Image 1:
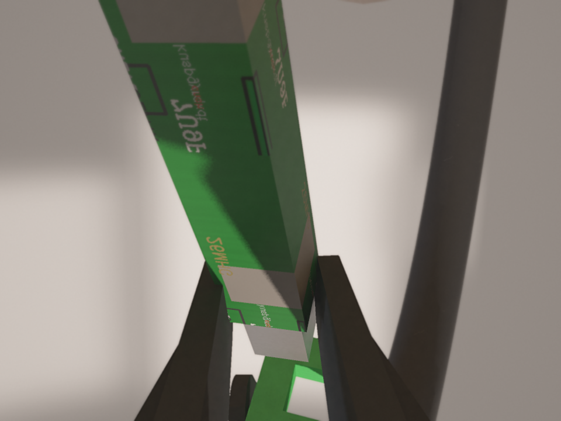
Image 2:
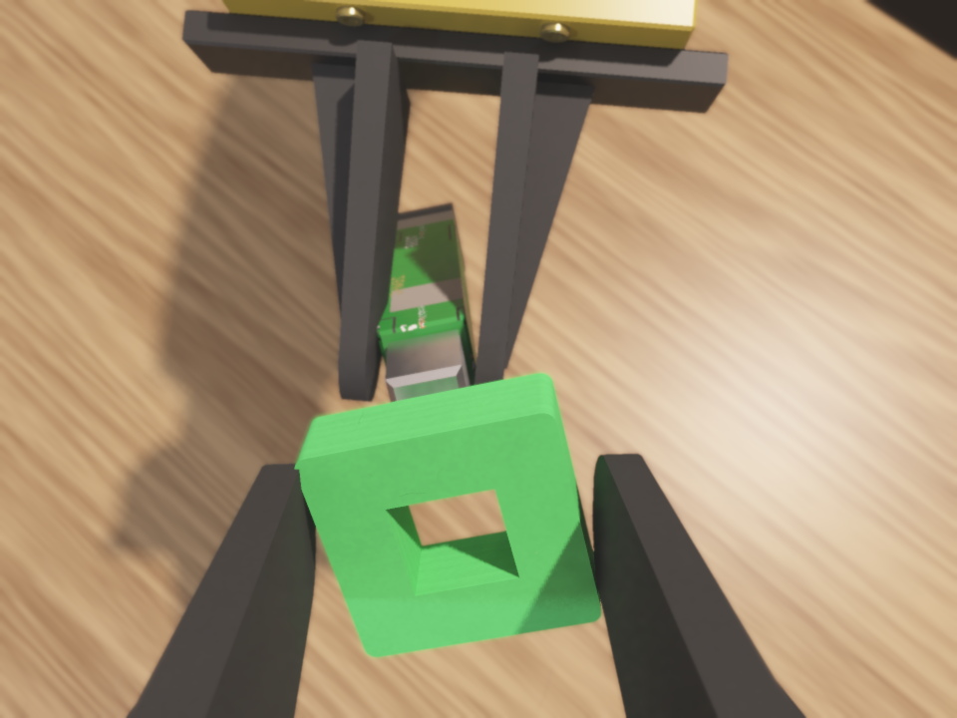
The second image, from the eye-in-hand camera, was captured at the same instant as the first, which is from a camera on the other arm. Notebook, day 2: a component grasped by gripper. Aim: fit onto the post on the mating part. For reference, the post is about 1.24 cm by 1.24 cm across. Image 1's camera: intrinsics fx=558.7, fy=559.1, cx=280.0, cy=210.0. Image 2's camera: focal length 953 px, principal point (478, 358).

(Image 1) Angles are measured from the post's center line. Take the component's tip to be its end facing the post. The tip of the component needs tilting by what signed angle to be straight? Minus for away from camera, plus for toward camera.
-4°

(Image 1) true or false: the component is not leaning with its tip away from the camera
true

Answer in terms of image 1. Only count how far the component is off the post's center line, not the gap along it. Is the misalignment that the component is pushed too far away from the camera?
No

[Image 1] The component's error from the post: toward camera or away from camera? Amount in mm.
Toward camera, 2.3 mm.

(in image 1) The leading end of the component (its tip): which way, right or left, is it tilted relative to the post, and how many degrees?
Right, 4°

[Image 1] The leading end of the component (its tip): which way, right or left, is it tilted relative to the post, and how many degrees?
Right, 4°

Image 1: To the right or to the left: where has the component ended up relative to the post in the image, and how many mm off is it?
To the right, 2.8 mm
